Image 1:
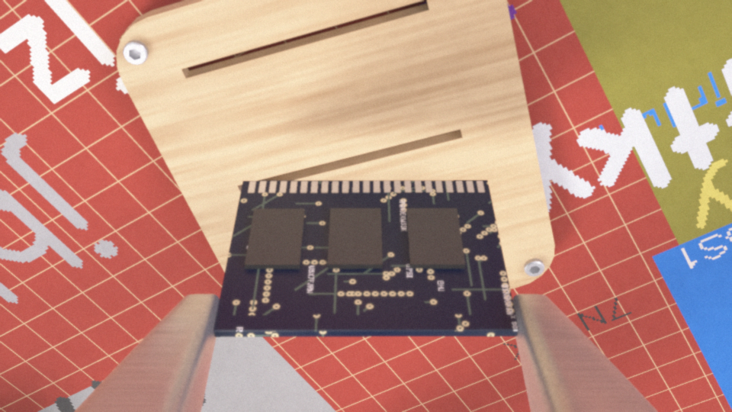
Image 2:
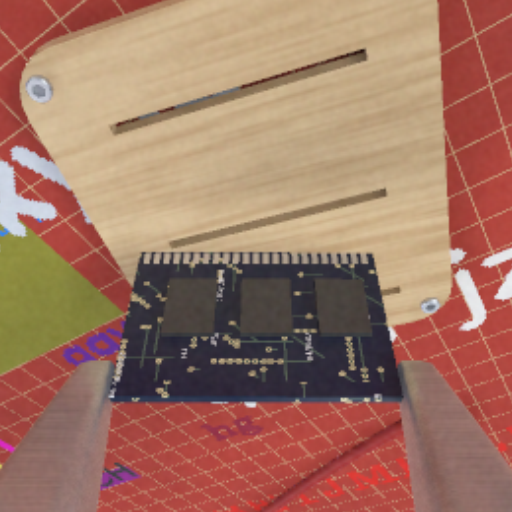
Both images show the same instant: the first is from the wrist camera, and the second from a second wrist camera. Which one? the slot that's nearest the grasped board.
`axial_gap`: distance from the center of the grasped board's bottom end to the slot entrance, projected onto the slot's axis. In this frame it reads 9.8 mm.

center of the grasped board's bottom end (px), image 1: (365, 183)
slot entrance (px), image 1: (347, 162)
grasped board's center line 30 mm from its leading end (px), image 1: (365, 293)
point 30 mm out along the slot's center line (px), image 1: (344, 255)
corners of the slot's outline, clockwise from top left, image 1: (237, 185), (460, 129), (462, 137), (241, 193)
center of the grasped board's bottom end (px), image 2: (256, 255)
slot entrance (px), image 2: (273, 219)
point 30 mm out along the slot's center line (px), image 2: (276, 320)
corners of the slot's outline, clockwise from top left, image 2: (168, 241), (385, 188), (387, 196), (171, 248)
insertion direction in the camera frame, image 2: [0.00, -0.78, 0.63]
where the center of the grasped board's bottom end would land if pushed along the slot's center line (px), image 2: (256, 225)
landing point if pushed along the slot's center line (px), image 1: (365, 156)

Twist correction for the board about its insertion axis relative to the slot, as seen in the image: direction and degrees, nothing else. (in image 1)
counterclockwise 17°

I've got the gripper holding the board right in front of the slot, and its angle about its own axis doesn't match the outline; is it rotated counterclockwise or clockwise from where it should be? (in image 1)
It's rotated 17° clockwise from where it should be.

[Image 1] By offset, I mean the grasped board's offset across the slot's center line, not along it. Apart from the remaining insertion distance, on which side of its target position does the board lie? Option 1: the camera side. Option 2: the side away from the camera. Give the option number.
1

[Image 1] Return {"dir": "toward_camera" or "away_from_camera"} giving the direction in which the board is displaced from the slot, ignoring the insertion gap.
{"dir": "toward_camera"}

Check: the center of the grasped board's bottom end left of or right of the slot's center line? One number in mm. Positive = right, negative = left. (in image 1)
3.6

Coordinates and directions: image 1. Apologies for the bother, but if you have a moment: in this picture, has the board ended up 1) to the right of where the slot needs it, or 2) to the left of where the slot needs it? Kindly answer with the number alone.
1

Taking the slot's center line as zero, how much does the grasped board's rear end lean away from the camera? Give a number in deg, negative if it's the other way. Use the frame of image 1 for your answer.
3

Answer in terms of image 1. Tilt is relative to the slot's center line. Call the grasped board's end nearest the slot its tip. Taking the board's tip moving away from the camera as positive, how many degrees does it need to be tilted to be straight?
3°
